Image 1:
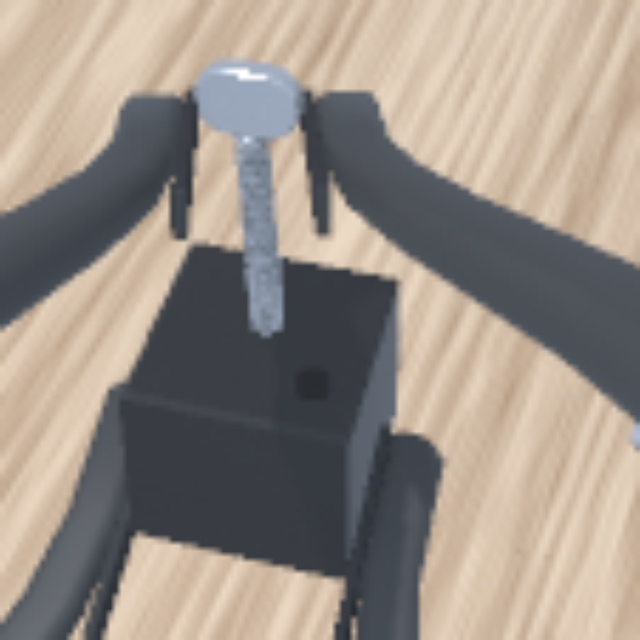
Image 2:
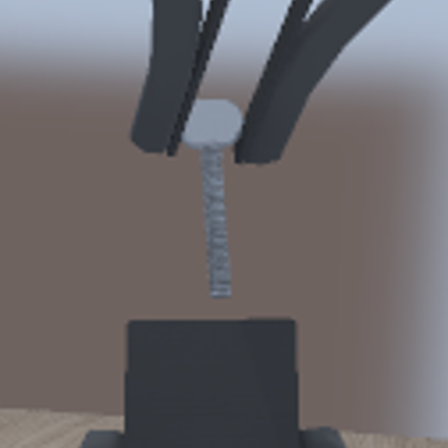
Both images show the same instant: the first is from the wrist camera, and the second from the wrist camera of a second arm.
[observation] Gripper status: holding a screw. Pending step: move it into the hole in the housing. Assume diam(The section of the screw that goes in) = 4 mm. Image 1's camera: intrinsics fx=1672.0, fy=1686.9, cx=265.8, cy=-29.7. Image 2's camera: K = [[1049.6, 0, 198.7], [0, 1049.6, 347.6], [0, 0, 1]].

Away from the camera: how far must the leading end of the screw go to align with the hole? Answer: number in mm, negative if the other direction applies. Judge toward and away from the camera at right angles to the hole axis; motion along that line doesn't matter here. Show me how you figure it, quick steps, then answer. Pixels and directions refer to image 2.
Image 2: tip at [220, 295], hole at [256, 326]
Image 1: tip at [267, 323], hole at [312, 384]
Let g be the gap along the axis, d the offset away from image 2's camera, and s the offset to the right in image 2
s ≈ -6.1 mm
In image 2 it looks 5.4 mm out along the axis: 0.98 g - 0.19 d = 5.4
In image 1 it looks 6.9 mm out along the axis: 0.68 g + 0.7 d - 0.21 s = 6.9
Solving: g = 5.9 mm, d = 2.3 mm
Final answer: -2.3
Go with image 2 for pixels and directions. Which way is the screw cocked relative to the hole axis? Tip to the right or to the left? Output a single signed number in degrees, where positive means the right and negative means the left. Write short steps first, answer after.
Tip at [220, 295]
30 mm back along its center line: [209, 132]
If it were straight, that would be at [218, 130]
The difference has a component of 9.2 px to the left
At about 5.63 px/mm, that's 9.2 / 5.63 = 1.6 mm
Its back end leans asin(1.6 / 30) = 3° that way, so its tip points to the right
Final answer: 3
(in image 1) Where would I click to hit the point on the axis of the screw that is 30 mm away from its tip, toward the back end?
[249, 113]
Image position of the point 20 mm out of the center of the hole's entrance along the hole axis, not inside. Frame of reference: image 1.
[310, 256]
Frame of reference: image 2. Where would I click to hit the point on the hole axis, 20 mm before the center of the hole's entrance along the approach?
[254, 212]
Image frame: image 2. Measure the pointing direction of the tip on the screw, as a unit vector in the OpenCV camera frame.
[0.06, 0.98, -0.20]
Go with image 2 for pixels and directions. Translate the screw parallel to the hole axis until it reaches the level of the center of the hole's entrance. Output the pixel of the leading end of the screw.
[221, 329]
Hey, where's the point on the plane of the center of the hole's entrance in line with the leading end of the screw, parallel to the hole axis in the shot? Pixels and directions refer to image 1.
[268, 359]
